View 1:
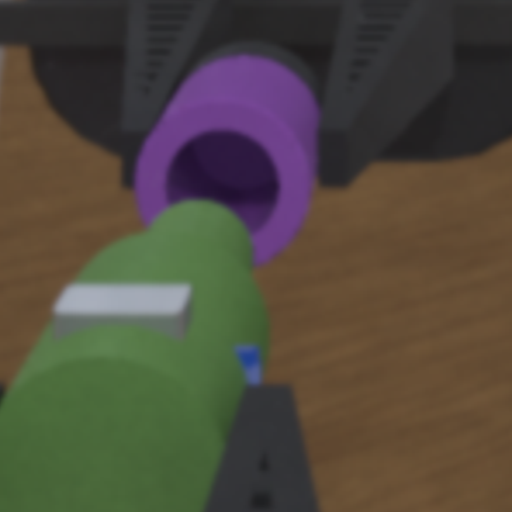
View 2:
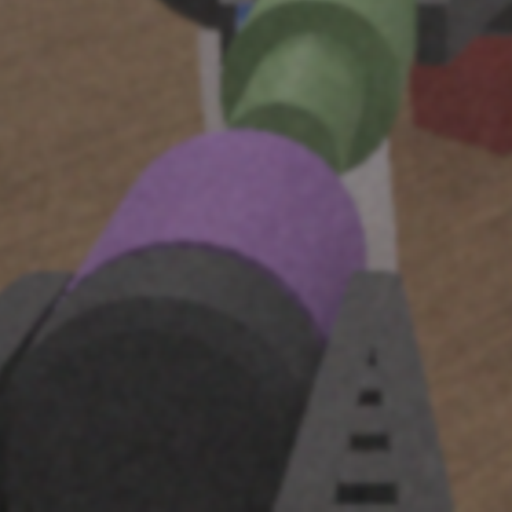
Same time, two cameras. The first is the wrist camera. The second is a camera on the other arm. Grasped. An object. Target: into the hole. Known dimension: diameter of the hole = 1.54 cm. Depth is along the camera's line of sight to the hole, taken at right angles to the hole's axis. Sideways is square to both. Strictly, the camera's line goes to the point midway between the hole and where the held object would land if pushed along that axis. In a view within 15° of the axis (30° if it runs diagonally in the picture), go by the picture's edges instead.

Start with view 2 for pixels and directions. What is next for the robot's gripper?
It's lined up and straight, so guide it straight in.
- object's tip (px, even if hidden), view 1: (198, 254)
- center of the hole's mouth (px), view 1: (222, 186)
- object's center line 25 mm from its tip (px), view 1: (160, 346)
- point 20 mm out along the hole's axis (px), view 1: (199, 240)
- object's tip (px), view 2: (278, 162)
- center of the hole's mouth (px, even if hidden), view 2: (240, 255)
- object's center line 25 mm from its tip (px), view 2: (313, 82)
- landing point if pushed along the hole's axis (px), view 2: (235, 261)
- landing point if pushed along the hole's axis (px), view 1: (225, 190)
